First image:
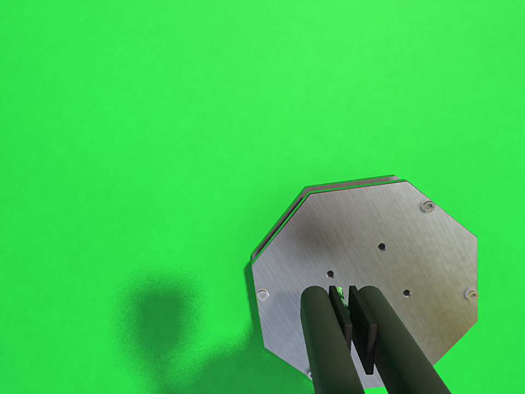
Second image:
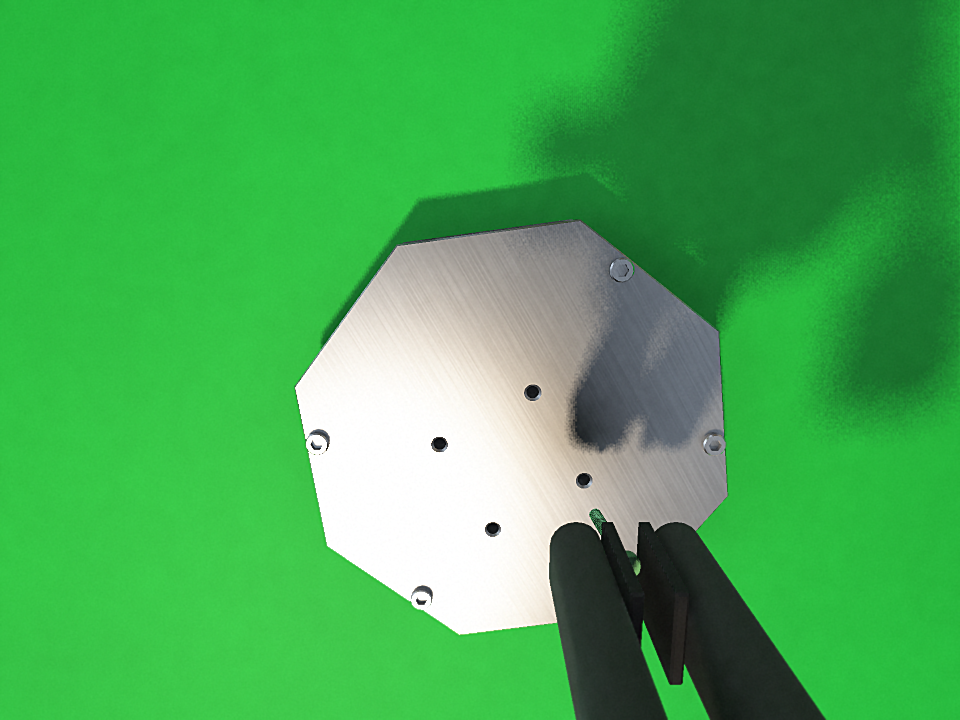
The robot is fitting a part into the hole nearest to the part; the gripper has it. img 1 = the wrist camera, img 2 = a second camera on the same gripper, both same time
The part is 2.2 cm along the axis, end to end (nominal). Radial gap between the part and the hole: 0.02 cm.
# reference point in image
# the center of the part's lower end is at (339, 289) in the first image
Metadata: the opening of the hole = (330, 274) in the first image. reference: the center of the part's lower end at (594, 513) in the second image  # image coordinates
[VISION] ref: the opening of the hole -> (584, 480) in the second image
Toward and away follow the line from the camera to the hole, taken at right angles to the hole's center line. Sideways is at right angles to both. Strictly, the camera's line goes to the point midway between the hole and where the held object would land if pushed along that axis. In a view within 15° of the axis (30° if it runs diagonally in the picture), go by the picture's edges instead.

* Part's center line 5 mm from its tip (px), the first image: (339, 294)
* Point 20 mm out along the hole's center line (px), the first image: (339, 294)
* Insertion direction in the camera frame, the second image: [0.00, -0.22, 0.98]
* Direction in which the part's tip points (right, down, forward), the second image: [-0.15, -0.29, 0.95]
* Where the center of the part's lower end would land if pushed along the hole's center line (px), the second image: (583, 484)
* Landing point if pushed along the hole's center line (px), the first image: (331, 272)
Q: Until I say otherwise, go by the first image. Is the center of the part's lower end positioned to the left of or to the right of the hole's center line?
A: Right
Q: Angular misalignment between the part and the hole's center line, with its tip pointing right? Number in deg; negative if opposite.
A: 6
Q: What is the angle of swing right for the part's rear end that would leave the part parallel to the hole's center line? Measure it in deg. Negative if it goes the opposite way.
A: 6
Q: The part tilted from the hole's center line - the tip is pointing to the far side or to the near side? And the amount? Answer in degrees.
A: 8° to the far side
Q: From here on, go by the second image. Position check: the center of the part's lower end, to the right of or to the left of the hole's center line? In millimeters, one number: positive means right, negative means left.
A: -0.6
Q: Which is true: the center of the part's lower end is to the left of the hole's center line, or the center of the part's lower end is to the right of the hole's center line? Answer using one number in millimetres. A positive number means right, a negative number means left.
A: -0.6
